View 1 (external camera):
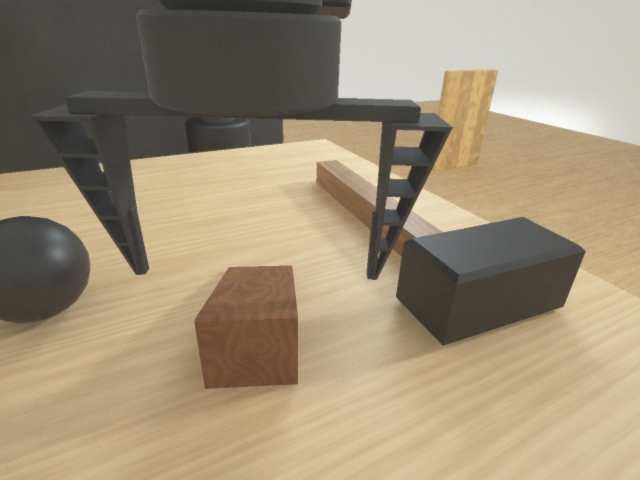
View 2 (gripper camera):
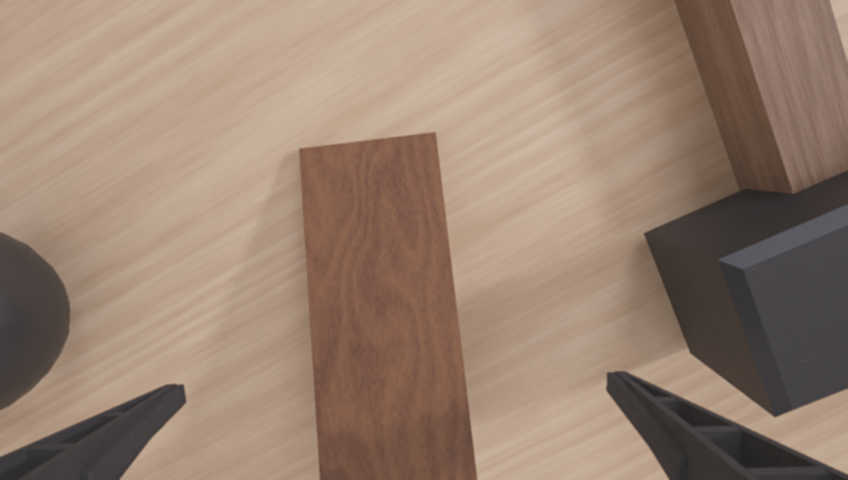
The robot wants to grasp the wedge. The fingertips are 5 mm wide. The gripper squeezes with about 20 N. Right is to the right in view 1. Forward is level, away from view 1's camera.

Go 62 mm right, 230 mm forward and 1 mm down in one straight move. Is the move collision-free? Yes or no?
Yes
